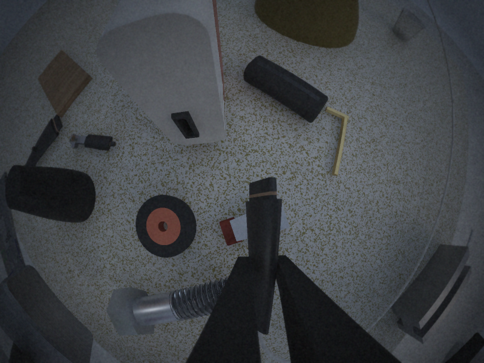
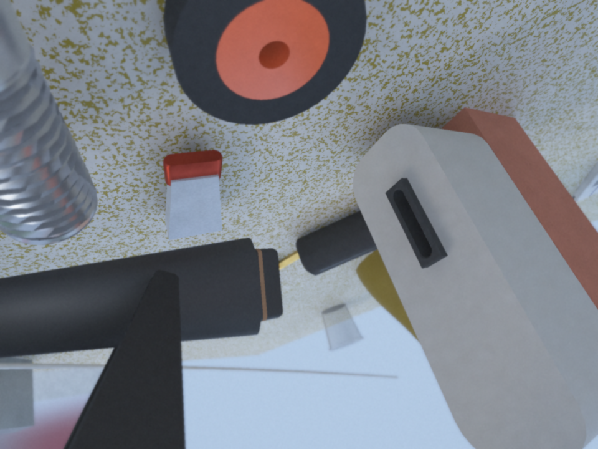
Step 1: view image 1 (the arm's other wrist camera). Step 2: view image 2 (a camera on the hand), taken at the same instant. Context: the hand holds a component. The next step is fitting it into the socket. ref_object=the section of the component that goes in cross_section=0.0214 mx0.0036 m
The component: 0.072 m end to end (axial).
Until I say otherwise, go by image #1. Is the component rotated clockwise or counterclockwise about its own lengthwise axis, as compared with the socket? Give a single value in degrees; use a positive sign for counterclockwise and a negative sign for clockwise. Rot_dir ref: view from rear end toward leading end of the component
-22
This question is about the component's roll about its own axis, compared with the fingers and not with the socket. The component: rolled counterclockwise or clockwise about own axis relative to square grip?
Clockwise
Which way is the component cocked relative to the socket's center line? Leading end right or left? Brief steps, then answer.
Leading end at (261, 180)
50 mm back along its center line: (261, 289)
If it were straight, that would be at (269, 288)
The difference has a component of 8.5 px left
At about 2.16 px/mm, that's 8.5 / 2.16 = 3.9 mm
Its rear end leans asin(3.9 / 50) = 4° that way, so its leading end points right
=> Right
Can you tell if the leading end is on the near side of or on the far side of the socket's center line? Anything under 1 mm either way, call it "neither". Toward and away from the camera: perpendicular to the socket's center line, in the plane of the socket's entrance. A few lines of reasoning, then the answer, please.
Image #1: leading end at (261, 180), socket at (186, 129)
Image #2: leading end at (277, 282), socket at (410, 222)
Let g be the gap along the axis, d the offset away from image #1's camera, and s the offset to the right in image #1
s ≈ 33.4 mm
In image #1 it looks 22.2 mm out along the axis: 0.91 g + 0.4 d - 0.08 s = 22.2
In image #2 it looks 15.6 mm across the axis (down is positive): -0.92 d + 0.4 s = 15.6
Solving: g = 28.4 mm, d = -2.4 mm
=> Near side
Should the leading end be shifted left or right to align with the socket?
Left
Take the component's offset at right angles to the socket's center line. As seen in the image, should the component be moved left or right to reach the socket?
Left
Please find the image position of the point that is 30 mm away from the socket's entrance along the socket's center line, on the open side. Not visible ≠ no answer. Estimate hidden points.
(187, 190)
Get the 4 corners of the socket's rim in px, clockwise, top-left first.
(176, 120), (185, 119), (195, 136), (187, 137)
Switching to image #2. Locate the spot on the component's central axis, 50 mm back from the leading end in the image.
(96, 305)
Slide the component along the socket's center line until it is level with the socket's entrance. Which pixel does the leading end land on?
(346, 271)
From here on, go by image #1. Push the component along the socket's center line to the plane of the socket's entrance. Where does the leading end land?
(255, 122)
